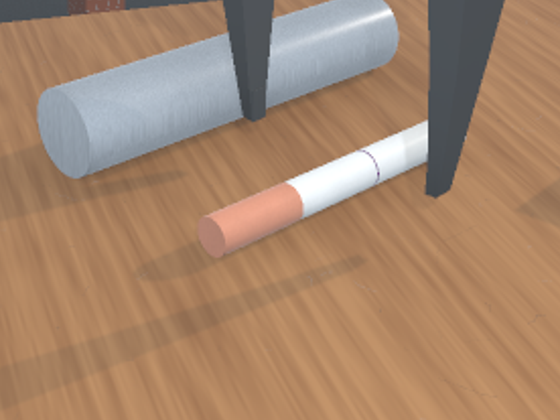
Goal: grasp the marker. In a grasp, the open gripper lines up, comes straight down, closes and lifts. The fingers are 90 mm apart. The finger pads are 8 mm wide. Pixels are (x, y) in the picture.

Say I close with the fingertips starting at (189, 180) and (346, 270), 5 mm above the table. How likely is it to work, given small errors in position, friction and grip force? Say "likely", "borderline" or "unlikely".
likely
